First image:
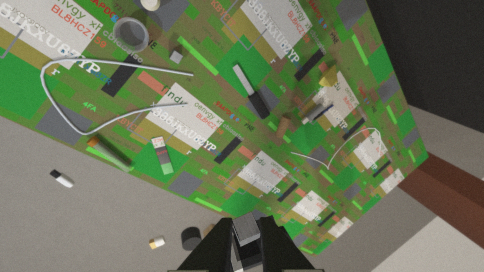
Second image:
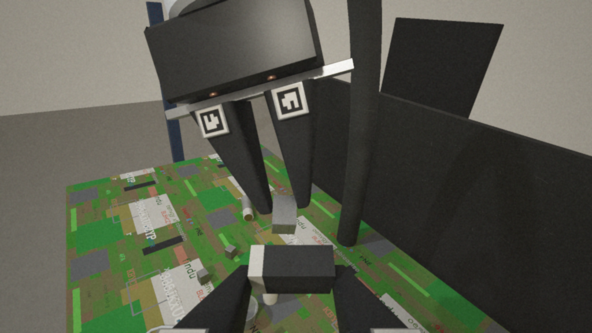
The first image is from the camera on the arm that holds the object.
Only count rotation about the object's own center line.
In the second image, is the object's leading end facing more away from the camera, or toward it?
toward

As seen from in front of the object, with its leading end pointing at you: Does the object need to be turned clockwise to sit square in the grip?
no

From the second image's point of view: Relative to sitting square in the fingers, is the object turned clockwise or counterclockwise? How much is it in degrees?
clockwise, 23 deg

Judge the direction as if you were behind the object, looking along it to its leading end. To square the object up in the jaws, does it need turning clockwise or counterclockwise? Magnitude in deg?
clockwise, 23 deg

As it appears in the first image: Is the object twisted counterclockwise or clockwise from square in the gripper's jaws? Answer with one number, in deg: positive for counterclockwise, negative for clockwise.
23
